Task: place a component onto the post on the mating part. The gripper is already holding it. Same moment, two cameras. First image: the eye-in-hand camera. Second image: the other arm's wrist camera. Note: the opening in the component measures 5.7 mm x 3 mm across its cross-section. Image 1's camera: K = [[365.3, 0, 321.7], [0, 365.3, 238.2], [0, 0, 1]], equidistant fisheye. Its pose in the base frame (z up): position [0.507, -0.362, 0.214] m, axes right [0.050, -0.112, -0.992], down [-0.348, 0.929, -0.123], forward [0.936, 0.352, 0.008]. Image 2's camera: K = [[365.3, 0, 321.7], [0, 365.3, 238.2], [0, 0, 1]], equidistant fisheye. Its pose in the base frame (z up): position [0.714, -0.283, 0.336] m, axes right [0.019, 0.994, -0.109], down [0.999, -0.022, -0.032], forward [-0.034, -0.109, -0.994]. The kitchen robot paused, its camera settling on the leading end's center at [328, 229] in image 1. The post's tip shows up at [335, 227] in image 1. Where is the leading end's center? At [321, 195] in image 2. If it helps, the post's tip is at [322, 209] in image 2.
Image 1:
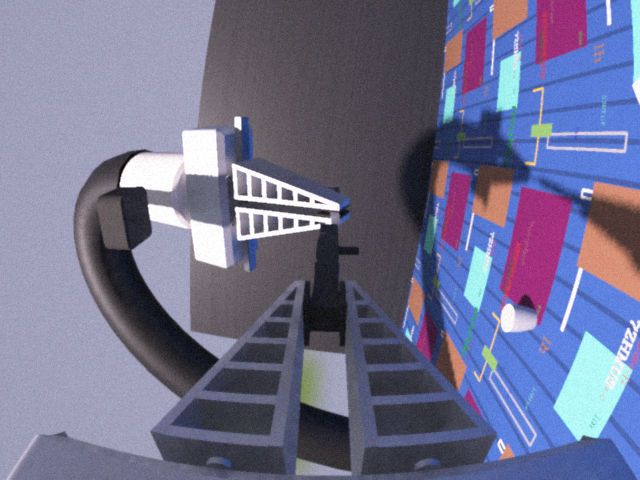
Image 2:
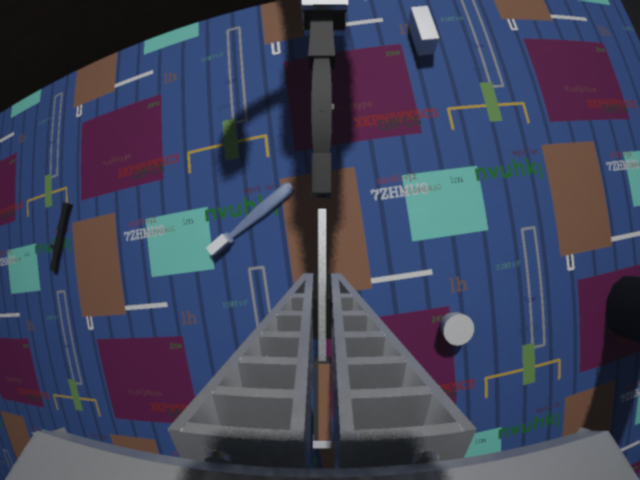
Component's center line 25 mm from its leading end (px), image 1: [328, 247]
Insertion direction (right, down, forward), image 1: [0.01, -0.37, 0.93]
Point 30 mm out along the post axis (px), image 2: [322, 130]
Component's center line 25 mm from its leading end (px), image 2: [321, 127]
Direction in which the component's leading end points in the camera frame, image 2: [0.00, 1.00, -0.05]
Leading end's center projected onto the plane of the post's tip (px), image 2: [321, 208]
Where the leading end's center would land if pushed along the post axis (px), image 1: [328, 227]
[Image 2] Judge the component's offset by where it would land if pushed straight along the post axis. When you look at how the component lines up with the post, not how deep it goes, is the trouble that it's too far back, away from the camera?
No
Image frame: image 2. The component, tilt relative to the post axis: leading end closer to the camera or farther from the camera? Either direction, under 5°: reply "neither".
neither
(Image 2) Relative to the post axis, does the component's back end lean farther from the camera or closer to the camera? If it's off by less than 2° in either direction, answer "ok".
ok
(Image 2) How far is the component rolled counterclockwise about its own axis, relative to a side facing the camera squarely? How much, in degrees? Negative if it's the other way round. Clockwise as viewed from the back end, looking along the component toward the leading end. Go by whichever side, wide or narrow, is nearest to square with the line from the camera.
-0.7
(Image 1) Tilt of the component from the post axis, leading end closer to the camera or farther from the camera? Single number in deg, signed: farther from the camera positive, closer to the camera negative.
0.1
